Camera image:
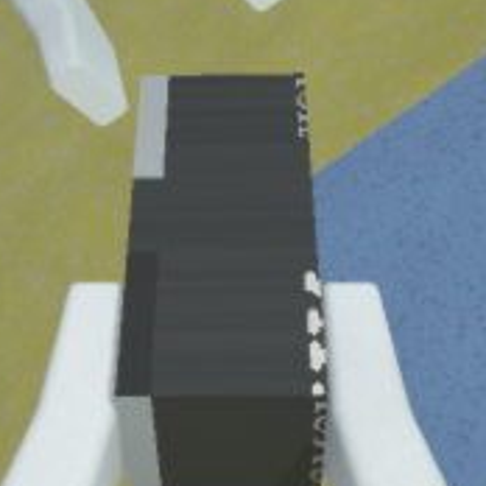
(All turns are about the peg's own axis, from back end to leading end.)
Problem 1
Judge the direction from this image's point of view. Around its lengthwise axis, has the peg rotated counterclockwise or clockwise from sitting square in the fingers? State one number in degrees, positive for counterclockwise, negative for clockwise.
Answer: +1

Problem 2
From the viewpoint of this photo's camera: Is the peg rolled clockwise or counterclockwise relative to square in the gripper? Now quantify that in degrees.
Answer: counterclockwise, 1 degree

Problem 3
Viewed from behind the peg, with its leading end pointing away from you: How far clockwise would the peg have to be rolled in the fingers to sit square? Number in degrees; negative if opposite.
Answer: +1

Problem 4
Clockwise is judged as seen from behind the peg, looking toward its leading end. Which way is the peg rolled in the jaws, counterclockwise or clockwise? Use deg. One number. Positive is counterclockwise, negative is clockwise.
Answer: +1
